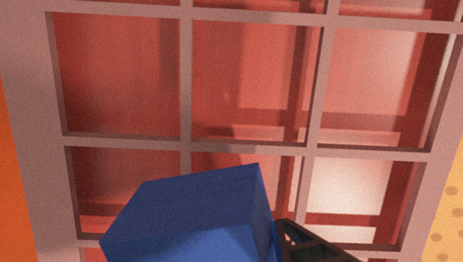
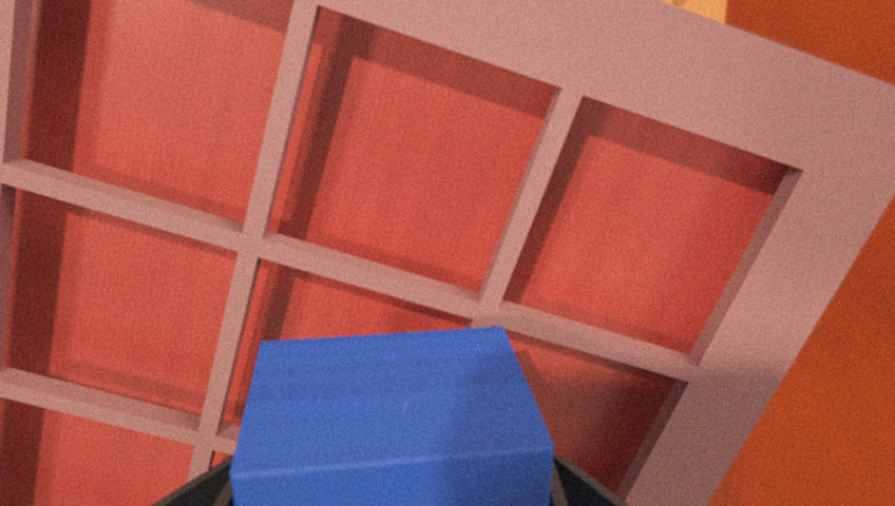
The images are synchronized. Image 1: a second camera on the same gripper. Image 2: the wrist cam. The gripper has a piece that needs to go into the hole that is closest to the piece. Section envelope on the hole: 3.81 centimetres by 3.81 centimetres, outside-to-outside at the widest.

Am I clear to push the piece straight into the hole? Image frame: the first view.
No. Tilt the piece's back end 8 deg right, pivoting on its leading end. Turn it 18 deg clockwise, as seen from its back end. Move the piece 9.8 mm right. Then guide it straight in.
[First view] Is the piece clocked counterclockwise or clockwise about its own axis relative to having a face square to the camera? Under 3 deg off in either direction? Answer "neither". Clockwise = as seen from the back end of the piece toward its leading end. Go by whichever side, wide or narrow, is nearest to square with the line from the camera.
counterclockwise
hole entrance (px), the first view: (244, 202)
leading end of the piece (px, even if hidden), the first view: (215, 221)
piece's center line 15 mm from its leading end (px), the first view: (205, 255)
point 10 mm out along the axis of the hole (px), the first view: (245, 220)
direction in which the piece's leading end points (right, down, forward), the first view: [0.13, -0.37, 0.92]
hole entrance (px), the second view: (339, 380)
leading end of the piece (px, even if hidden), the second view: (388, 429)
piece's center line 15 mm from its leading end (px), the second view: (393, 495)
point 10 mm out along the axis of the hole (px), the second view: (330, 413)
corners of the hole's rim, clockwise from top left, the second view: (257, 257), (473, 319), (410, 485), (215, 436)
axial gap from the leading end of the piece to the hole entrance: 10.9 mm
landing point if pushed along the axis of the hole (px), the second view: (392, 392)
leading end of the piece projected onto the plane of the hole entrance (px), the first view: (216, 202)
